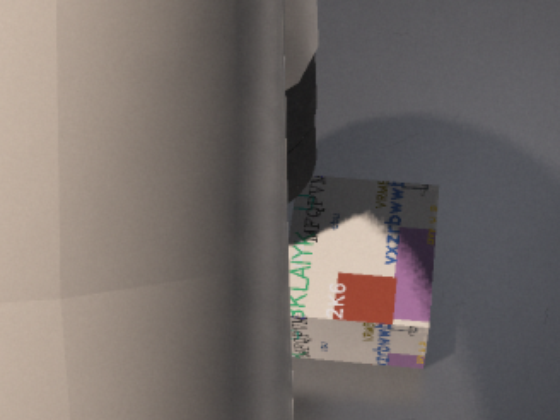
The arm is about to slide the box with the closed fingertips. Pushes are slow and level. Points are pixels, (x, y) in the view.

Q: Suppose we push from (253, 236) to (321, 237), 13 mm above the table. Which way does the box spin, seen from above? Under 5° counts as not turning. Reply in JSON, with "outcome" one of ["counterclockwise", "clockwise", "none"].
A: {"outcome": "clockwise"}
